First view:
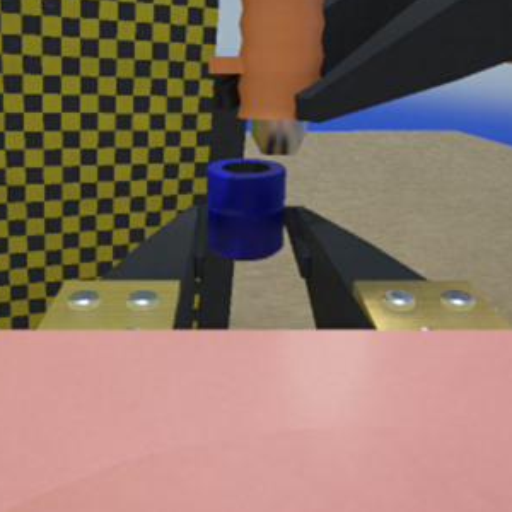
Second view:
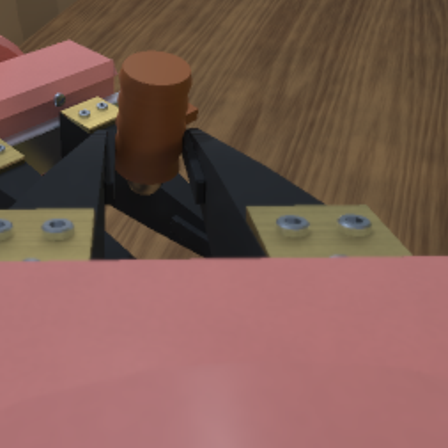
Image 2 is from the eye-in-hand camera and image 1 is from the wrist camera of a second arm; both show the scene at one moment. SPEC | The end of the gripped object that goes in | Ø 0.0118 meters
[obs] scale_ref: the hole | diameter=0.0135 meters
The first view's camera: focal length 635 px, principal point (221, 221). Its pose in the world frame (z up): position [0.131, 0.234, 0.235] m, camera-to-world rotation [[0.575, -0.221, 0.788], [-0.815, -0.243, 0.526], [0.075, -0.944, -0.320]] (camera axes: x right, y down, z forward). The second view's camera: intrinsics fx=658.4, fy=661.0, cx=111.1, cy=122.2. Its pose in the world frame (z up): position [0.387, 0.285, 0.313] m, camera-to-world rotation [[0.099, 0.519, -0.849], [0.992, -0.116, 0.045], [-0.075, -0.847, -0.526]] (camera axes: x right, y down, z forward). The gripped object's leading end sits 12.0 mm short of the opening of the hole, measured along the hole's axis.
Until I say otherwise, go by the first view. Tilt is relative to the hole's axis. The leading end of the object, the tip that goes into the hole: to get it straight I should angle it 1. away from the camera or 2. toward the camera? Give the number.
1
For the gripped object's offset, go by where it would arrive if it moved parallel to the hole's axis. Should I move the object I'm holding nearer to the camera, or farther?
I should move it farther.
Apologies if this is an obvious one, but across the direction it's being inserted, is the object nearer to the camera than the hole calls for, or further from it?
nearer
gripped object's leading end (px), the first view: (278, 153)
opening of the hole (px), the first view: (246, 167)
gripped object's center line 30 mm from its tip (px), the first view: (281, 6)
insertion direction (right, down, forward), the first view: [0.00, 0.95, 0.33]
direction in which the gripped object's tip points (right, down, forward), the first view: [-0.01, 0.98, 0.21]
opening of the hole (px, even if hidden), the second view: (261, 279)
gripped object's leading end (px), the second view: (144, 185)
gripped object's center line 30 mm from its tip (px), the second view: (154, 89)
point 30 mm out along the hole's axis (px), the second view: (273, 176)
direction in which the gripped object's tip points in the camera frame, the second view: [-0.05, 0.82, 0.57]
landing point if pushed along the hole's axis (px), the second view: (143, 221)
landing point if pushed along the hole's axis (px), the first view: (276, 207)
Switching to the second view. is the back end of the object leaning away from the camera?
no
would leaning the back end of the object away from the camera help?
yes
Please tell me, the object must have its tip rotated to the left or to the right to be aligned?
To the right.
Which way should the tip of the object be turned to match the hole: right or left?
Right
